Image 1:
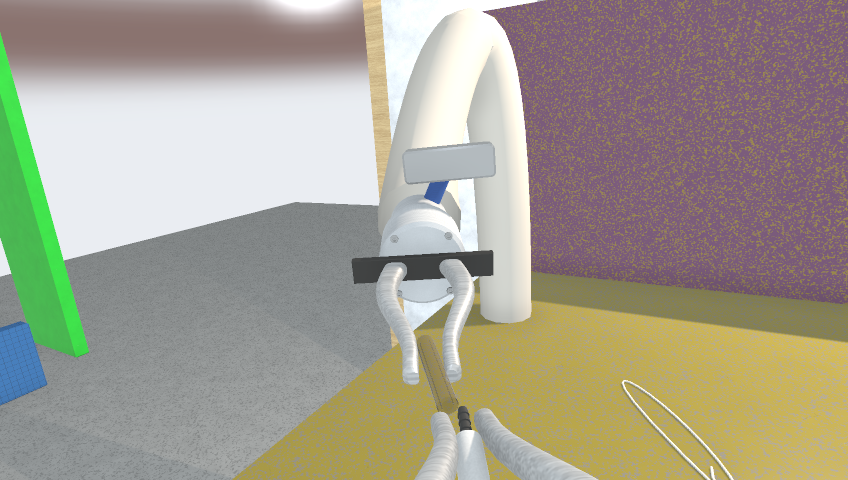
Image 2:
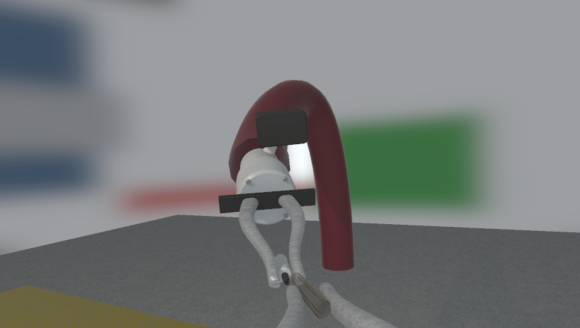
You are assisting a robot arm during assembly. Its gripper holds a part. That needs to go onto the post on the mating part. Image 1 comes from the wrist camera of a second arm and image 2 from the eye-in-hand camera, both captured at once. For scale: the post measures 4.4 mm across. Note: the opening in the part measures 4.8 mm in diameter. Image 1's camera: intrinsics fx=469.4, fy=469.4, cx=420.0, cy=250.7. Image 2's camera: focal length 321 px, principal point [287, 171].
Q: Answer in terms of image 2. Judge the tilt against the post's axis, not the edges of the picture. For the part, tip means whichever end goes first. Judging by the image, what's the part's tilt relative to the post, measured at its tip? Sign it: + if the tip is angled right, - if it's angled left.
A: -7.7°
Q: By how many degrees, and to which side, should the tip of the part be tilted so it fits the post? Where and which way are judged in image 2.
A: 7.7° to the right
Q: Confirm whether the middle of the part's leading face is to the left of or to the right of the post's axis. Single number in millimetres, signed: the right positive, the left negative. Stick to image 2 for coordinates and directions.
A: 5
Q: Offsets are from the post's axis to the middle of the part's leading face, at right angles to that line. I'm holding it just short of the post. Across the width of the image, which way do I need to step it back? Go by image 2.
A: To the left.
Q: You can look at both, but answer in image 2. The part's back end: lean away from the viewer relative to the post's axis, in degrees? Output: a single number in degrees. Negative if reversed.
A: 4.0
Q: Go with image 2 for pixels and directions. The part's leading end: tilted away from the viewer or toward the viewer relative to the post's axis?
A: toward
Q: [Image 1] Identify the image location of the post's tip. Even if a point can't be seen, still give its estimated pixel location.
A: [462, 409]
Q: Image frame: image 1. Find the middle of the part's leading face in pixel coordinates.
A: [447, 405]
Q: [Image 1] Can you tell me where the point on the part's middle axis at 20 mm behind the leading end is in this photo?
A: [436, 375]
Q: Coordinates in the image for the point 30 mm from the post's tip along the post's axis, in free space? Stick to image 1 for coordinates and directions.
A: [454, 362]
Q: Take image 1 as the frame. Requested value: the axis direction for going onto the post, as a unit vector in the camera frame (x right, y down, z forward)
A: [0.03, 0.36, -0.93]
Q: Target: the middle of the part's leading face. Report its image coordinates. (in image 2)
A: [295, 279]
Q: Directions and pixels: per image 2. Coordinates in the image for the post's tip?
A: [286, 282]
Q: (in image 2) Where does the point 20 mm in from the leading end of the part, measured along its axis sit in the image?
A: [305, 290]
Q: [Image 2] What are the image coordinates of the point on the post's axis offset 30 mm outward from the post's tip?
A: [291, 299]
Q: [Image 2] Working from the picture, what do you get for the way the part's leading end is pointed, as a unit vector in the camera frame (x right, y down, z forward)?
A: [-0.23, 0.04, 0.97]
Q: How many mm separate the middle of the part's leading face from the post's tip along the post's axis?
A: 1 mm
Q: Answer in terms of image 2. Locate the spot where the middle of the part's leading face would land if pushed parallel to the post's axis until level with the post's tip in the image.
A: [295, 279]
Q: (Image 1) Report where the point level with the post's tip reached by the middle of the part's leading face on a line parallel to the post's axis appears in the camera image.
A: [447, 407]
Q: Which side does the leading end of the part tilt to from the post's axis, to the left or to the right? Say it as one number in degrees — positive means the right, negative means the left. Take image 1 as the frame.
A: 8.6
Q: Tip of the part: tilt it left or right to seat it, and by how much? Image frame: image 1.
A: Left by 8.6°
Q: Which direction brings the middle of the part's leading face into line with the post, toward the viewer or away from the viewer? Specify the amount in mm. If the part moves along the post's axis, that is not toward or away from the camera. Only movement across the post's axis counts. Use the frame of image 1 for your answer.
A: 2 mm away
